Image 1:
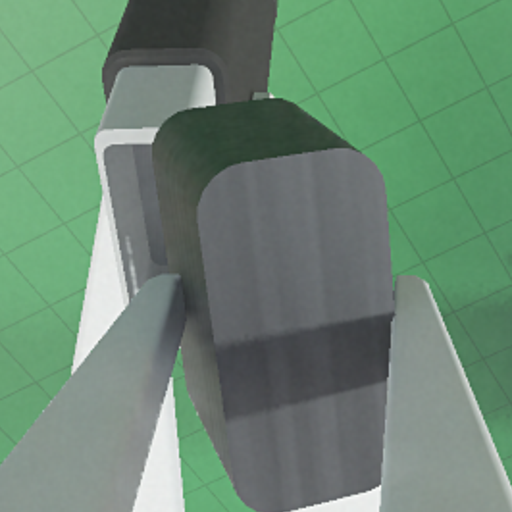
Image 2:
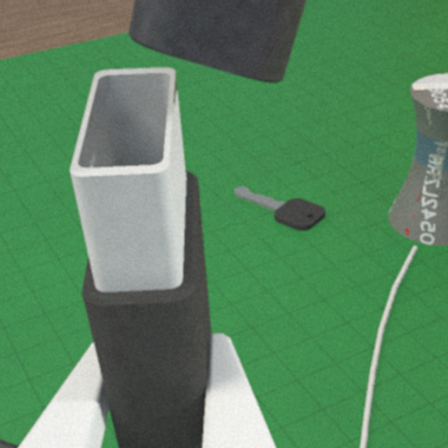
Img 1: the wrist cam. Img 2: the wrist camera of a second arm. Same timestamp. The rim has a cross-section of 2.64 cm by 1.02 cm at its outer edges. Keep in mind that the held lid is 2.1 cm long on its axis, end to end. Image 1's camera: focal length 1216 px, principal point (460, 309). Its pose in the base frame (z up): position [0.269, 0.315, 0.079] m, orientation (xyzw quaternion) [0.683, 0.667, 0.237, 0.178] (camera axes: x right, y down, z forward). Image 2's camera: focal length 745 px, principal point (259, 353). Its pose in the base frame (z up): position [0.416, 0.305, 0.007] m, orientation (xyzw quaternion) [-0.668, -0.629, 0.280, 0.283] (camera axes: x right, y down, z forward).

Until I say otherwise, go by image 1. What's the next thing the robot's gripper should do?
Swing the held lid's tail end 14 degrees left and 16 degrees away from the camera, pivoting on its leading end. Shift the held lid 8.5 mm left and 4.4 mm away from the camera. Then push it straight on.
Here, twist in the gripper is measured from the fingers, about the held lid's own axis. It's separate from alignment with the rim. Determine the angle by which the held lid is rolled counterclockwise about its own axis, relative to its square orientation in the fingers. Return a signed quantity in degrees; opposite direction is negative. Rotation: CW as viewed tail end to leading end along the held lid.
3
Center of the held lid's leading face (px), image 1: (248, 261)
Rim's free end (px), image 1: (163, 244)
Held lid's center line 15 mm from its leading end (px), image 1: (289, 315)
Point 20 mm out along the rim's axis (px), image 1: (137, 360)
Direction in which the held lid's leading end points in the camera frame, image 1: [-0.39, -0.34, 0.85]
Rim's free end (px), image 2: (128, 115)
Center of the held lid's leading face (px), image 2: (204, 39)
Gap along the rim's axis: 7.5 mm
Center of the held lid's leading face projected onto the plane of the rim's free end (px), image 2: (209, 104)
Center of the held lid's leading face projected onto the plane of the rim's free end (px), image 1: (252, 223)
